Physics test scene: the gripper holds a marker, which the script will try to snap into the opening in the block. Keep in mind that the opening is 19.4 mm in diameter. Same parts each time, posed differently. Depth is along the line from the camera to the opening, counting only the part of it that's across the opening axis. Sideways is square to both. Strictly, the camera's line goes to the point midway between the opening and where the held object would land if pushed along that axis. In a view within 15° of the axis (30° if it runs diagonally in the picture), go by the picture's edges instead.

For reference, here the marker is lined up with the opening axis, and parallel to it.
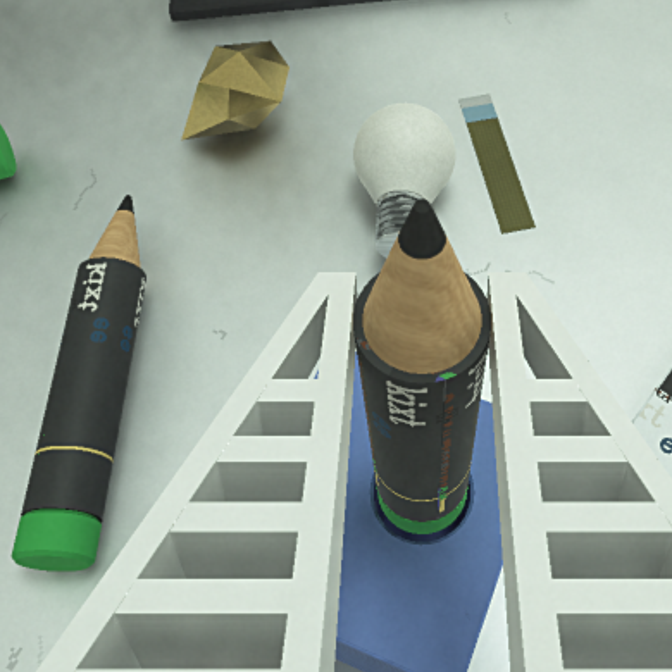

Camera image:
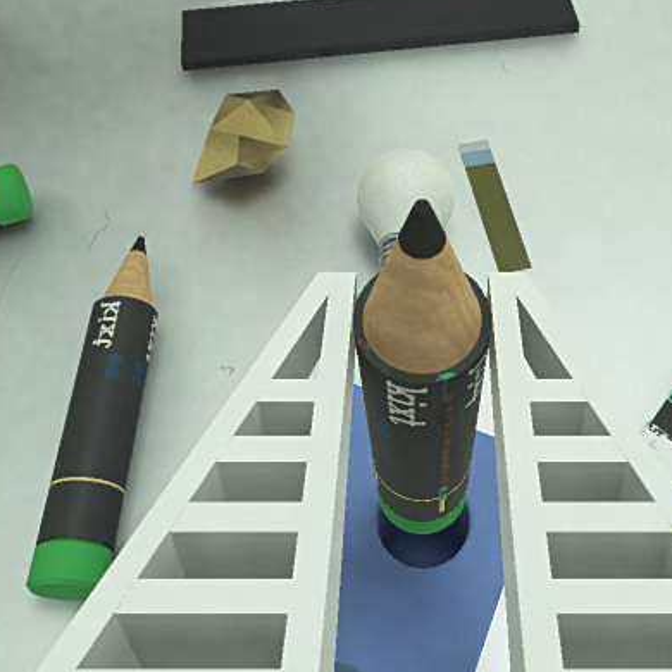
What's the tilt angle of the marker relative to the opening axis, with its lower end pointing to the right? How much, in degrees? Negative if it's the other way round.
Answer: +0.1
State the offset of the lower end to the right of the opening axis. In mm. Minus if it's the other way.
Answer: -0.3
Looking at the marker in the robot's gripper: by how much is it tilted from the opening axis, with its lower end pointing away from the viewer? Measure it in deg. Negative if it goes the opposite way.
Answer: +2.7
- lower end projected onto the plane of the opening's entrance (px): (422, 509)

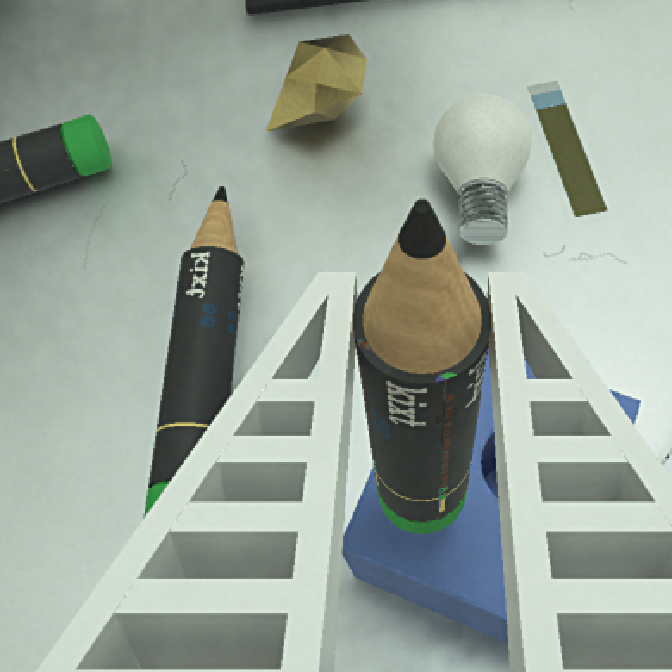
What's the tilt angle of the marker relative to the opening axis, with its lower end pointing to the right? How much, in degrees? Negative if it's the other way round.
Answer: -1.5
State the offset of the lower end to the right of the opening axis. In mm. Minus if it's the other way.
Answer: -22.1
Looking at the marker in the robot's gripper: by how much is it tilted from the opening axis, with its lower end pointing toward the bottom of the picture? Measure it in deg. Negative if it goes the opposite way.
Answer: +2.3
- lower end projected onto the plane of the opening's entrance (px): (423, 506)

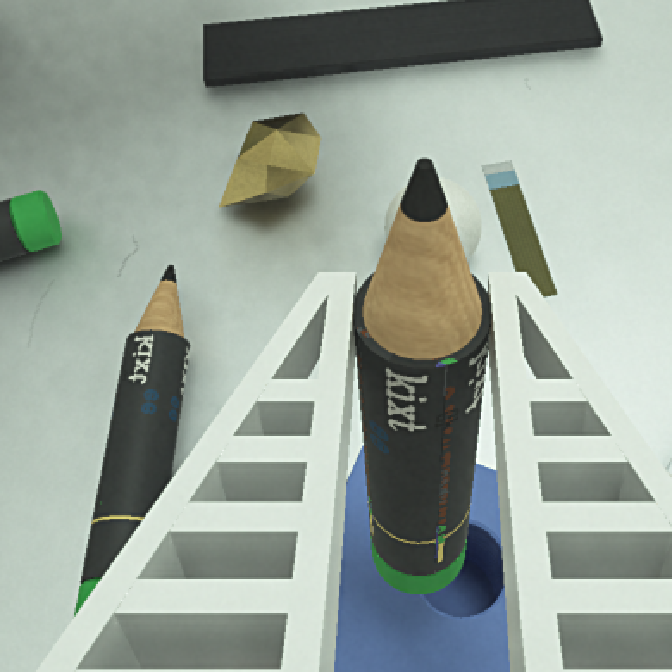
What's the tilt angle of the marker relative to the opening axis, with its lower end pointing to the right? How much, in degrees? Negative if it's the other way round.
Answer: -0.5
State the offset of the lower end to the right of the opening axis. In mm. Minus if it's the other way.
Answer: -9.0
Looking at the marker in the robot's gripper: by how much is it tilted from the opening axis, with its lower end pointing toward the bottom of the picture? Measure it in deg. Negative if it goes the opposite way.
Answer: +9.8
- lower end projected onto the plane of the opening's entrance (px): (419, 576)

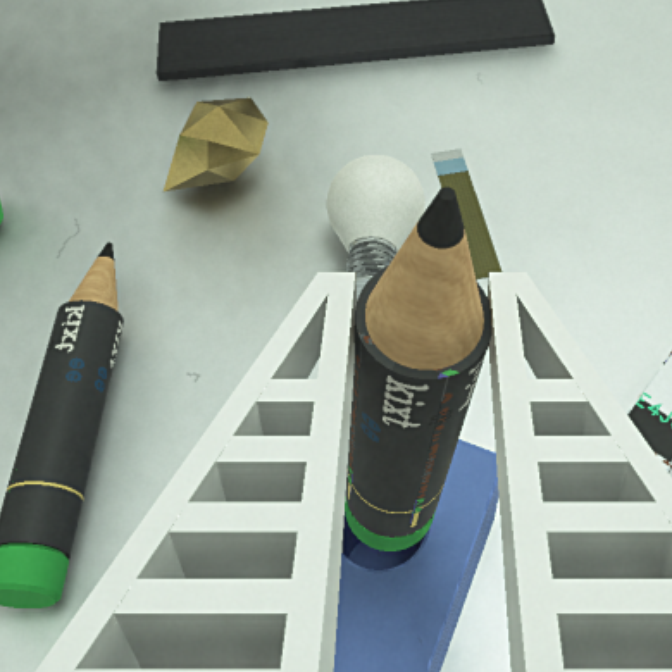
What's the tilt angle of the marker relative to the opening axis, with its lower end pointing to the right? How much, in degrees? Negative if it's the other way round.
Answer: -4.9
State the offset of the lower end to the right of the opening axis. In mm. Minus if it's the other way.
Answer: +2.2
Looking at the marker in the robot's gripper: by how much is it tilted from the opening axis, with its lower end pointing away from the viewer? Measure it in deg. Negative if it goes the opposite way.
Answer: +2.5
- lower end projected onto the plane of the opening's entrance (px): (390, 522)

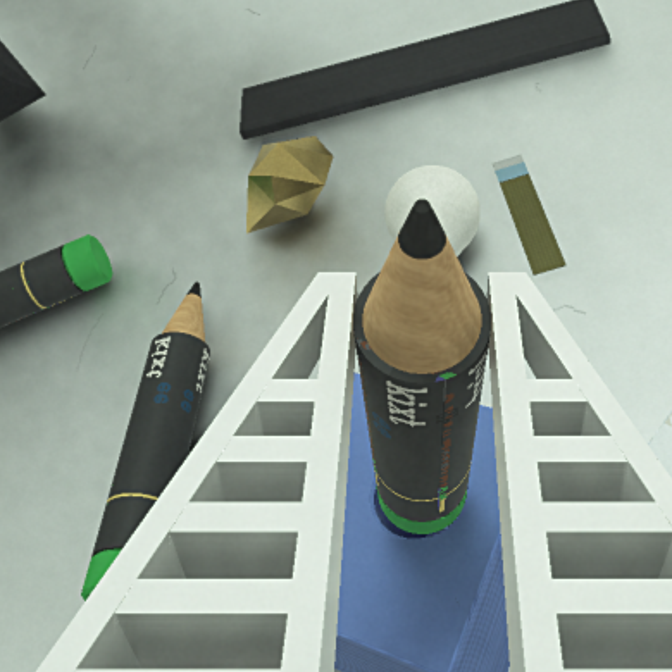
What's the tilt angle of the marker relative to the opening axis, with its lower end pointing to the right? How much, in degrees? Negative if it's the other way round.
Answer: -7.6
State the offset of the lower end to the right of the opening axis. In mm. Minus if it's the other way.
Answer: +0.8
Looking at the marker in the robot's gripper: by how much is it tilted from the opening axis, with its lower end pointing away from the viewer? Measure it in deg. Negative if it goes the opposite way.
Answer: +15.2
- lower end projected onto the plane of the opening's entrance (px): (429, 504)

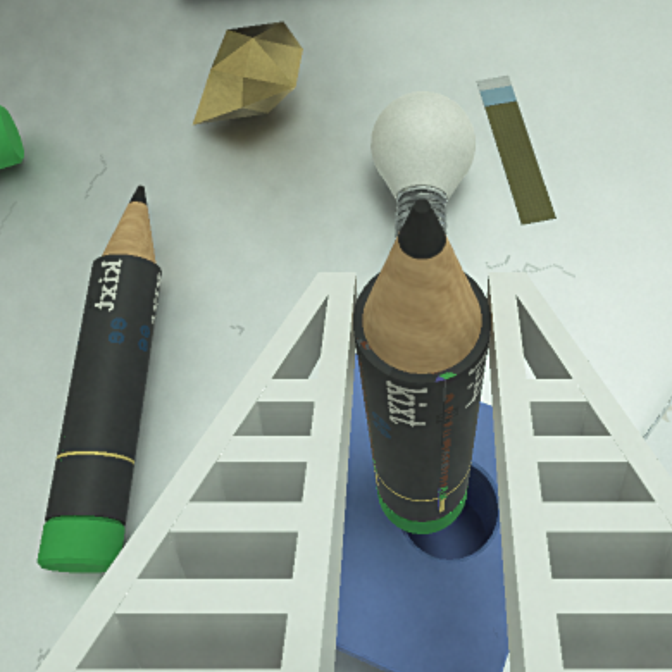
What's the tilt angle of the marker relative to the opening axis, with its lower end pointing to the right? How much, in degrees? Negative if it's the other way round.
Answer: +0.3
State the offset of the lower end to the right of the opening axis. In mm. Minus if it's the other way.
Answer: -5.4
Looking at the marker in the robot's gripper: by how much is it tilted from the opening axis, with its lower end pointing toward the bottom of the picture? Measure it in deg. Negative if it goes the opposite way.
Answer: +4.4
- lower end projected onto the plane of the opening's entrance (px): (422, 491)

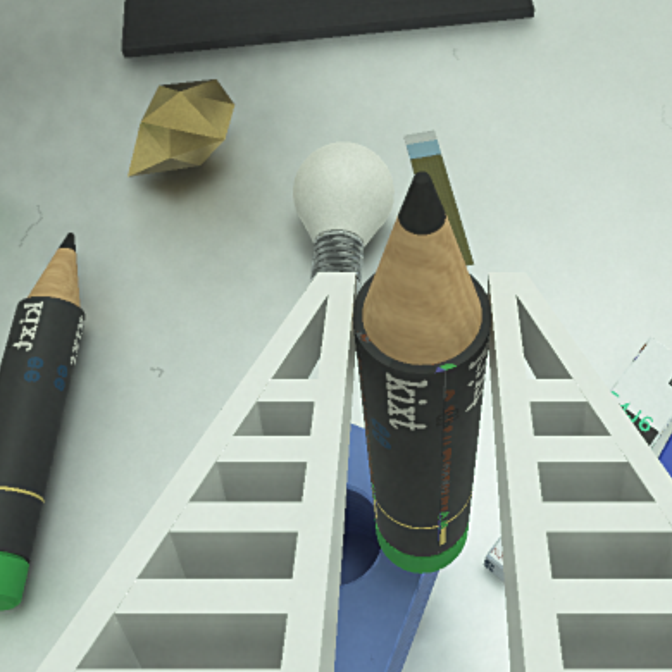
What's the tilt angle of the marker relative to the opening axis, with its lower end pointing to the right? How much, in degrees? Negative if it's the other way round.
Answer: 0.0
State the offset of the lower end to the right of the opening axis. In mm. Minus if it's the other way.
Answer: +17.6
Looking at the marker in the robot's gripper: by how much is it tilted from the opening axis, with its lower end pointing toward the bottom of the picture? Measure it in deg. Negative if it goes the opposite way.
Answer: +5.4
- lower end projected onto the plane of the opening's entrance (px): (422, 540)
